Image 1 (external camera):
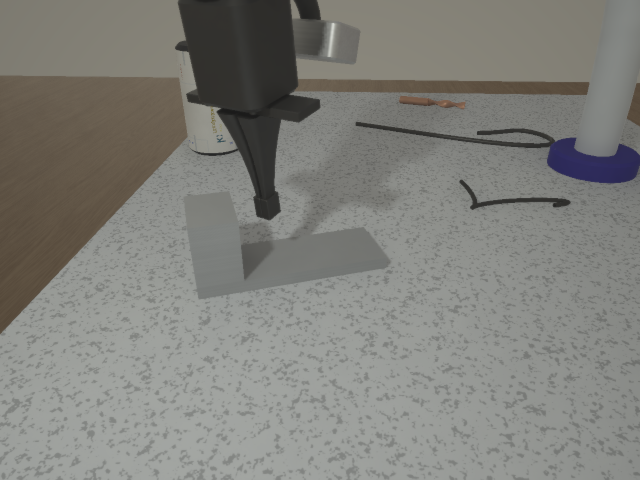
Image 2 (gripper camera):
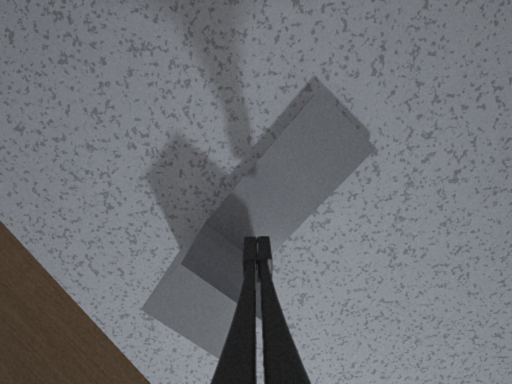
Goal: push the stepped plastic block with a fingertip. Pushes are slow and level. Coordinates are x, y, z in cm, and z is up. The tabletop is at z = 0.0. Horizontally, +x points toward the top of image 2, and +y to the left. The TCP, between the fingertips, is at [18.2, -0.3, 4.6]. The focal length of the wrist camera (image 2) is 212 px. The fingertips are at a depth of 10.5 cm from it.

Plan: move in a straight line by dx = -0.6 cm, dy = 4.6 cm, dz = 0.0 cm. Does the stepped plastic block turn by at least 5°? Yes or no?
Yes
